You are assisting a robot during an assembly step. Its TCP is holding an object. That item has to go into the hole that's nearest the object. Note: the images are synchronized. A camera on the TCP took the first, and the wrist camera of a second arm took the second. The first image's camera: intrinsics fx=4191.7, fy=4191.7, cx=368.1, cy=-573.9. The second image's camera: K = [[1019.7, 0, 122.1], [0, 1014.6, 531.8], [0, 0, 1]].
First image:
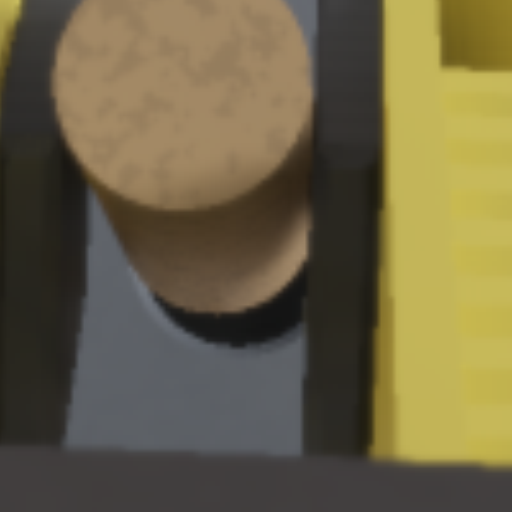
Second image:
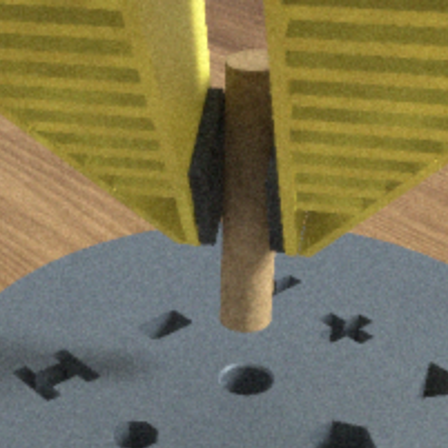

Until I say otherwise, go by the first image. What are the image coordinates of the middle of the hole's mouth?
[237, 246]

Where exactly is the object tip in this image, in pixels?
[216, 212]

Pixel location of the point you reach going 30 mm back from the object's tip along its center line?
[188, 103]

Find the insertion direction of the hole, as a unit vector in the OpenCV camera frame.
[-0.01, 0.28, 0.96]

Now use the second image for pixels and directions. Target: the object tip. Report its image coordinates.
[245, 318]

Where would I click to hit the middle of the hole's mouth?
[246, 378]

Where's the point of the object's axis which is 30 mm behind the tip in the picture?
[254, 103]

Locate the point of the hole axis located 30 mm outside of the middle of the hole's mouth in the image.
[256, 184]

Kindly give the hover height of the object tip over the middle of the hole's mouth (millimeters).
10.0 mm

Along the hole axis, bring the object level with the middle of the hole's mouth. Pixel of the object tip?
[242, 377]

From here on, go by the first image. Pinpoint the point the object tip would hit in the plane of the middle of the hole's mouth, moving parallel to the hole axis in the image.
[221, 238]

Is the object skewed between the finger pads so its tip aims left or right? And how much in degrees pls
Right, 1 deg

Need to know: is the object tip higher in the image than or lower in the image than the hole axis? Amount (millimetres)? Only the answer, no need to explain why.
Higher, 0.3 mm

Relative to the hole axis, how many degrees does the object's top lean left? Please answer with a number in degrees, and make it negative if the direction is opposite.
0
